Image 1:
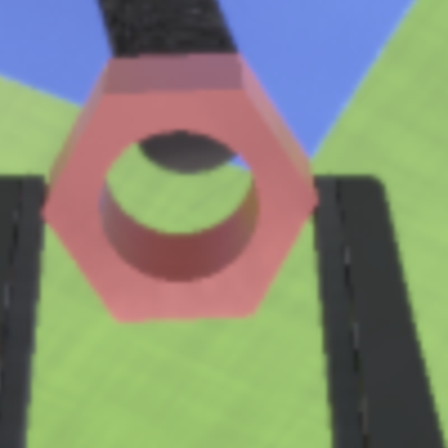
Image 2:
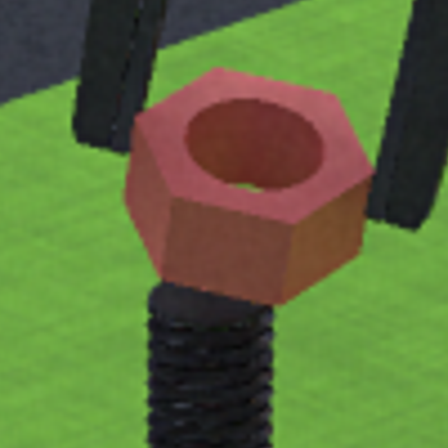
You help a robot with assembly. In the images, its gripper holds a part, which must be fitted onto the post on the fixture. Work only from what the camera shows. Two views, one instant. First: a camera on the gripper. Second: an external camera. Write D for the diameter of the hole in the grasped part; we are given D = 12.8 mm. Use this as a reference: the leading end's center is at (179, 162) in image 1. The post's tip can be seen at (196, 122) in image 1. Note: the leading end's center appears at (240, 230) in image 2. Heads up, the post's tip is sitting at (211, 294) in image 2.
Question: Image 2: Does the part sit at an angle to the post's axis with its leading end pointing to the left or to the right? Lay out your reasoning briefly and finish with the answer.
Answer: Leading end at (240, 230)
10 mm back along its center line: (254, 146)
If it were straight, that would be at (242, 128)
The difference has a component of 12.7 px to the right
At about 11.1 px/mm, that's 12.7 / 11.1 = 1.1 mm
Its tail end leans asin(1.1 / 10) = 6° that way, so its leading end points to the left
=> Left

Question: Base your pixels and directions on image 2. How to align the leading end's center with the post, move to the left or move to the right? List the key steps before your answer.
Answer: Leading end at (240, 230), post at (211, 294)
Gap along the axis ≈ 7.1 mm
Pushed straight on, it lands at (239, 301)
Its miss has a component of 28.8 px to the right
Scale that way ≈ 10.95 px/mm
Offset = 28.8 / 10.95 = 2.6 mm
=> Left

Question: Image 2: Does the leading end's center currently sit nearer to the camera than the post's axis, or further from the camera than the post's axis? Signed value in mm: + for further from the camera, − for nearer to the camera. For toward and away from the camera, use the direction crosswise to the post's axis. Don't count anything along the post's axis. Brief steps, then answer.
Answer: Image 2: leading end at (240, 230), post at (211, 294)
Image 1: leading end at (179, 162), post at (196, 122)
Let g be the gap along the axis, d the offset away from image 2's camera, and s the offset to the right in image 2
s ≈ 2.6 mm
In image 2 it looks 5.9 mm out along the axis: 0.91 g + 0.41 d = 5.9
In image 1 it looks 2.7 mm out along the axis: 0.57 g + 0.82 d - 0.06 s = 2.7
Solving: g = 7.2 mm, d = -1.5 mm
=> -1.5

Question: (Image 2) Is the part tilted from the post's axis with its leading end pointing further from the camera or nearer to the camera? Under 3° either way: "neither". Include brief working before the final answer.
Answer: If it were straight, the part would be seen about 66° from end-on
It's seen about 50° from end-on
Its tail end leans 66 - 50 = 16° nearer to the camera, so its leading end points further from the camera
=> Further
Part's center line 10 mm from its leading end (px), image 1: (179, 206)
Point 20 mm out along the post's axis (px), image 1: (243, 260)
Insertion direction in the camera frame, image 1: [-0.17, -0.41, 0.89]
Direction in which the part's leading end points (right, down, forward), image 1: [0.00, -0.18, 0.98]
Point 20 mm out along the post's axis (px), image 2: (213, 92)
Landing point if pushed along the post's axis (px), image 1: (165, 117)

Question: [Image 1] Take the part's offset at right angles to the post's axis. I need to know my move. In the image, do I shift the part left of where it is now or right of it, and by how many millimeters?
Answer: Right of it, 2.5 mm
